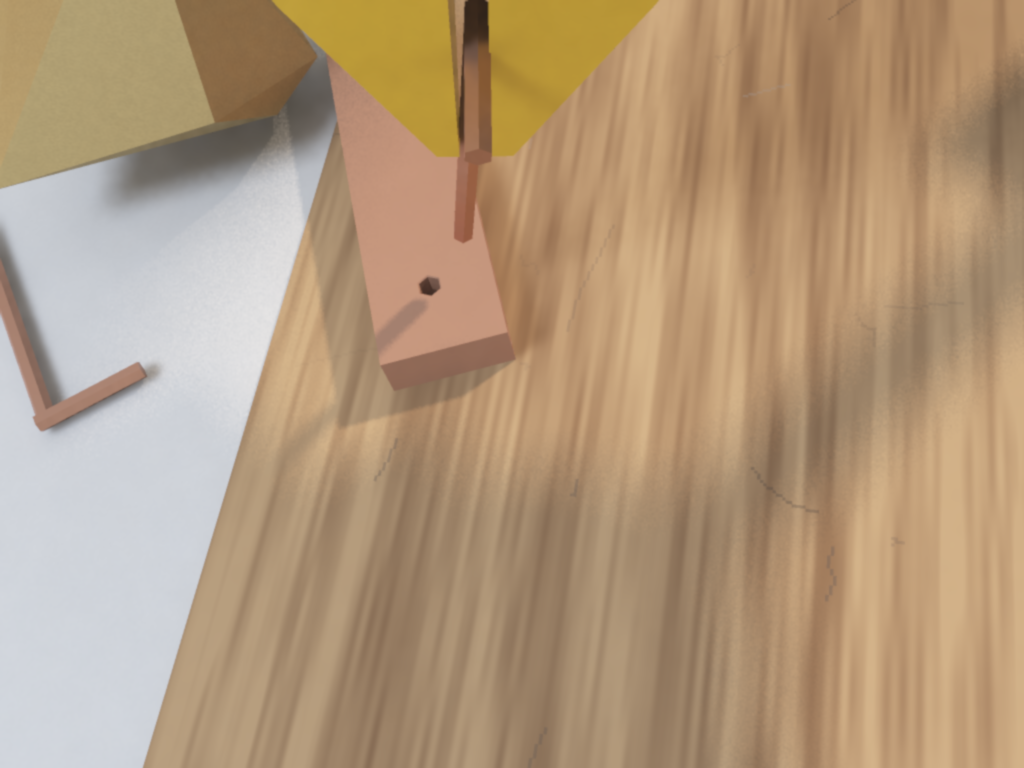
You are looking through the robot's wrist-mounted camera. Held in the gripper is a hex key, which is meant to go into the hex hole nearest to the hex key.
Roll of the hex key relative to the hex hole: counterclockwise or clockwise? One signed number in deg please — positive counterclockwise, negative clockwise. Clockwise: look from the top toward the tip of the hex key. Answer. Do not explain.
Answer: -11

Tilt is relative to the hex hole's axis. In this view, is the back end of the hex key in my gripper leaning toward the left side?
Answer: No

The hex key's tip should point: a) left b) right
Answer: b

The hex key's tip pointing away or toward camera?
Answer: away

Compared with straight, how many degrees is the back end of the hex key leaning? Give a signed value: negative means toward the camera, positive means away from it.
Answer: -11°

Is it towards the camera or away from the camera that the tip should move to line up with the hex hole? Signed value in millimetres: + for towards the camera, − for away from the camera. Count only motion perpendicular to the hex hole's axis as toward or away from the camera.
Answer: 0

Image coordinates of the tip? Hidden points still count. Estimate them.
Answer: (463, 234)

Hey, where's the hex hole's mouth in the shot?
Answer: (429, 285)

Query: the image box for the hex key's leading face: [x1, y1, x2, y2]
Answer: [453, 225, 472, 243]

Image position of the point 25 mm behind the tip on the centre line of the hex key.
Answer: (468, 143)

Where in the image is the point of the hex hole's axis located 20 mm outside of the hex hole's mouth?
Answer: (399, 210)

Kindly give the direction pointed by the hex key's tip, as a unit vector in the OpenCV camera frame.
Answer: [-0.07, 0.35, 0.93]

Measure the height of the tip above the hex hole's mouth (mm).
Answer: 9

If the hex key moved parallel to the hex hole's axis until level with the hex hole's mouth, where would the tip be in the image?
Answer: (474, 267)

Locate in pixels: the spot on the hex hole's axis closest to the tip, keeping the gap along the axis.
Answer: (416, 253)

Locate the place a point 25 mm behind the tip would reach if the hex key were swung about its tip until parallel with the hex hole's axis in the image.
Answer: (427, 125)
